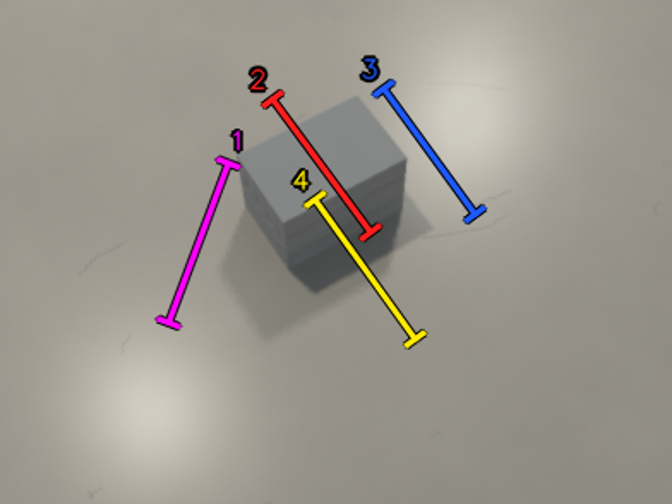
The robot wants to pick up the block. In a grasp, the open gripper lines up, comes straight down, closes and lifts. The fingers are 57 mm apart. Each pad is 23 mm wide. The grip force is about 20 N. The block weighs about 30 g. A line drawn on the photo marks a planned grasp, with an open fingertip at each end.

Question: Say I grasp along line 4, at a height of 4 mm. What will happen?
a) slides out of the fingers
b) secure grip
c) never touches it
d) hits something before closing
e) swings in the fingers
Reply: d
